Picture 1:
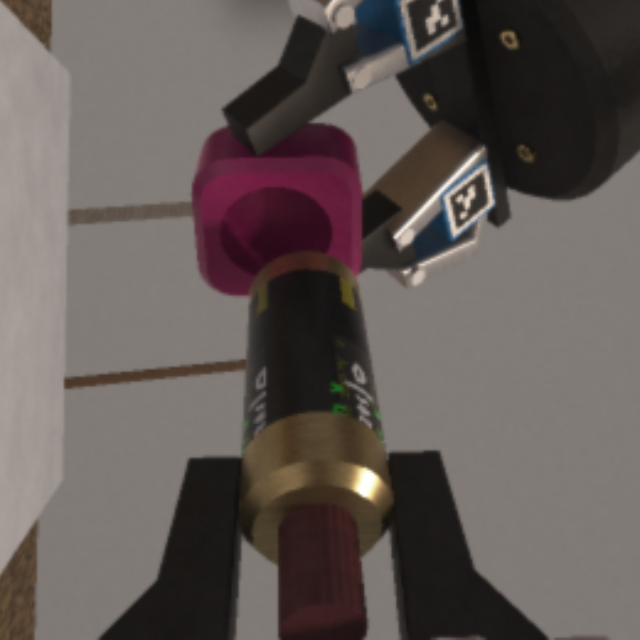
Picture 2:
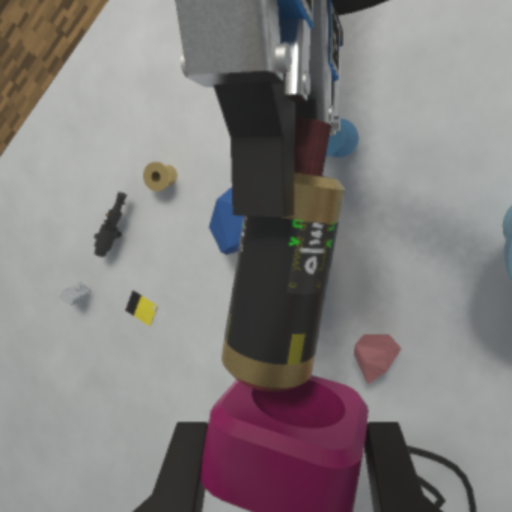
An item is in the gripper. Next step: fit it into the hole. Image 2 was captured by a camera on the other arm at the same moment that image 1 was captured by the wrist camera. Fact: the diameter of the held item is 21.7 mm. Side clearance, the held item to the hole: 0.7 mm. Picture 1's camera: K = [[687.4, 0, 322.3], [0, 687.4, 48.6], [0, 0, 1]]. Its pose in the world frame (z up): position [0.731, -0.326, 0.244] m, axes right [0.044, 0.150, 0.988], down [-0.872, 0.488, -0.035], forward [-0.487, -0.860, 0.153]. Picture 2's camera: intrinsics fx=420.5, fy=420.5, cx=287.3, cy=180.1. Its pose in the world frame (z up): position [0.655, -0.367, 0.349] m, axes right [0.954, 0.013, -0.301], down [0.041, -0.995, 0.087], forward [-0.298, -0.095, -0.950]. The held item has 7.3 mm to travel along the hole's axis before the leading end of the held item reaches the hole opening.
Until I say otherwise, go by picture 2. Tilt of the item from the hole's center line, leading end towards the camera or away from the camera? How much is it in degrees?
away, 2°

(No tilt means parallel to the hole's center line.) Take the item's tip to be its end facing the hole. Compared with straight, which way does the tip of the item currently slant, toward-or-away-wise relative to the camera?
Away from the camera

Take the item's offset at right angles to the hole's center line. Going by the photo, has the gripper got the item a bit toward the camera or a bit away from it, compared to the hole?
A bit toward the camera, 4 mm.

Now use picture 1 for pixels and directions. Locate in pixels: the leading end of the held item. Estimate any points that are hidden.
[304, 289]

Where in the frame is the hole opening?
[276, 234]

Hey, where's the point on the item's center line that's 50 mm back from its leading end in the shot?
[318, 552]

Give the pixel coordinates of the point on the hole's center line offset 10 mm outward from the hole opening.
[274, 267]

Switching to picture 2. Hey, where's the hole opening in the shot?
[298, 399]

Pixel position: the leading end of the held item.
[265, 370]

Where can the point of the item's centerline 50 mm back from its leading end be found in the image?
[301, 160]

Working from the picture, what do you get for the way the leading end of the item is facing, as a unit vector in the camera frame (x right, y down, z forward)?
[-0.17, 0.98, 0.05]

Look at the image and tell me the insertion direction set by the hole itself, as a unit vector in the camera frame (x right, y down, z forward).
[-0.16, 0.99, 0.01]

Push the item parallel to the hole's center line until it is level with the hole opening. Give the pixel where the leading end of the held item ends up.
[260, 400]

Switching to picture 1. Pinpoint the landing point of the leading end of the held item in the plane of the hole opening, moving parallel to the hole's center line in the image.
[304, 264]

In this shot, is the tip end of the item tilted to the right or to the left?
It's tilted to the left.

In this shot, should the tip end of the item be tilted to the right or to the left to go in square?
It should be tilted to the right.
